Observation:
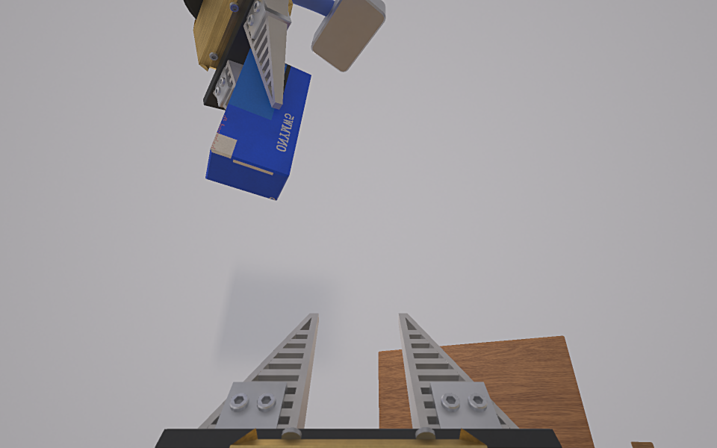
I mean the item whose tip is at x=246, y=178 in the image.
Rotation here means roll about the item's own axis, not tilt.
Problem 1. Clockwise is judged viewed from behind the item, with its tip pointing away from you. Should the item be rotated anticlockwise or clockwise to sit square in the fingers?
anticlockwise
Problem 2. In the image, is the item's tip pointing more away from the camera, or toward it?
toward
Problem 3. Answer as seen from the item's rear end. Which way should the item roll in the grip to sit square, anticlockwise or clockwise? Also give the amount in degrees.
anticlockwise, 10.5 deg
